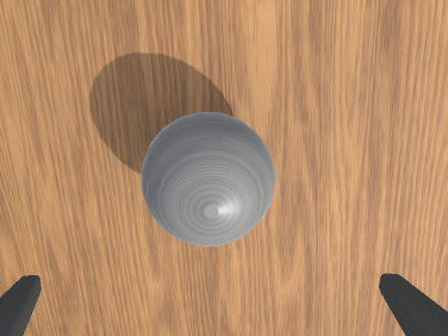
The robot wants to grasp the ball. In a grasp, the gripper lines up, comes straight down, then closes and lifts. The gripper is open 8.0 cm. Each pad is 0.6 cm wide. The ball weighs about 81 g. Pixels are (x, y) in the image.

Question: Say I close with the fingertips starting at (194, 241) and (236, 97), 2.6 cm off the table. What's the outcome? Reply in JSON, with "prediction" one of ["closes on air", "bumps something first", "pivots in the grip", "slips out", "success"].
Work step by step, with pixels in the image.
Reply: Way in: clear.
The fingers overlap it by 3.8 cm from their tips.
Width at the pads: 6.3 cm
Once gripped, the pads press on it about 10° from head-on.
Weight: about 81 g
Center of mass: (207, 178), 0.4 cm horizontally from the middle of where it's gripped
The pads can hold that.
Answer: {"prediction": "success"}
